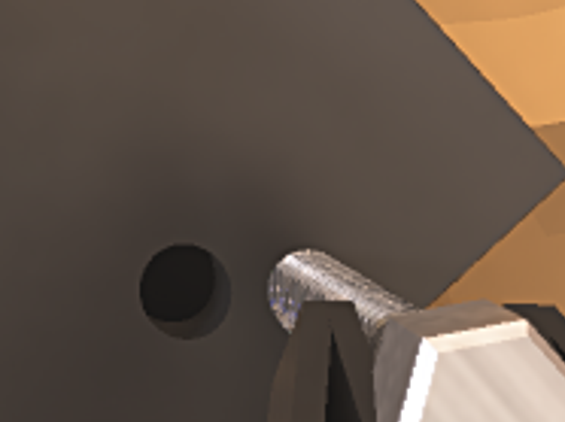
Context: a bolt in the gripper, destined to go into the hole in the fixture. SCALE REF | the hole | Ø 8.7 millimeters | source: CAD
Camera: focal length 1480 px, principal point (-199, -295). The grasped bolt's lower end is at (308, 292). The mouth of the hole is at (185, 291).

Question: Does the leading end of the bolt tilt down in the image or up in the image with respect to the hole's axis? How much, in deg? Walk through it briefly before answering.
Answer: Leading end at (308, 292)
30 mm back along its center line: (435, 381)
If it were straight, that would be at (437, 392)
The difference has a component of 10.6 px up in the image
At about 14.18 px/mm, that's 10.6 / 14.18 = 0.7 mm
Its back end leans asin(0.7 / 30) = 1° that way, so its leading end points down in the image
Answer: 1 degree down
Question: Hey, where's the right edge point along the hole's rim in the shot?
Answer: (231, 291)
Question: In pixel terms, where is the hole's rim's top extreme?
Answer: (183, 243)
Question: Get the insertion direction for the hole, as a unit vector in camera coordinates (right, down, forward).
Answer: [0.02, 0.14, 0.99]
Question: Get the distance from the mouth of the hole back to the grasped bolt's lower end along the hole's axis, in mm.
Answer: 0.2
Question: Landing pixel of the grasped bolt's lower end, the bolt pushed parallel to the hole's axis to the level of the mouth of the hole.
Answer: (307, 292)
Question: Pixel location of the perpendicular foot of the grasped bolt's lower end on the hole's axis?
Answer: (186, 292)
